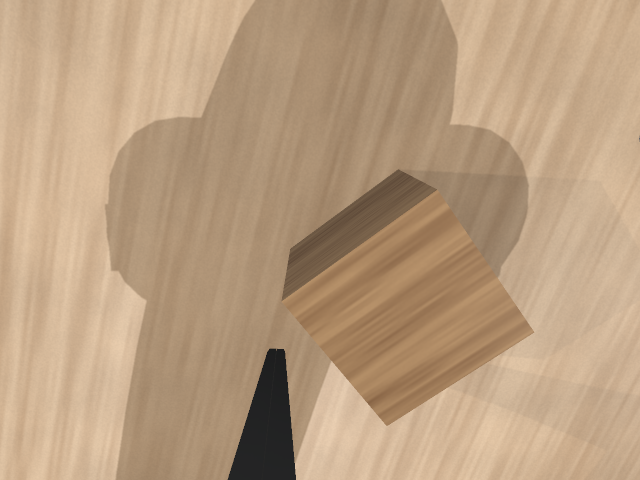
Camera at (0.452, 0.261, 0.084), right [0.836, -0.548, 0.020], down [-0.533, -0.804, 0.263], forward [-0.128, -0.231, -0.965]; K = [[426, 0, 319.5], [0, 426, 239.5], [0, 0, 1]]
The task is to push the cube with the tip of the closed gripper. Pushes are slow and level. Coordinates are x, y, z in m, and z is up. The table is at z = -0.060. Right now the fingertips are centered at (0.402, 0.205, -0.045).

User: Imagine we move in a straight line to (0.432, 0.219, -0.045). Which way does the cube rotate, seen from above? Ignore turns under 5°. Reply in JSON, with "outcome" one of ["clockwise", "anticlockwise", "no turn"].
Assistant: {"outcome": "clockwise"}

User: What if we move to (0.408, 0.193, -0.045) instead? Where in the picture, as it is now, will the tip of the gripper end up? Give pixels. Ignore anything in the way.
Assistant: (312, 370)
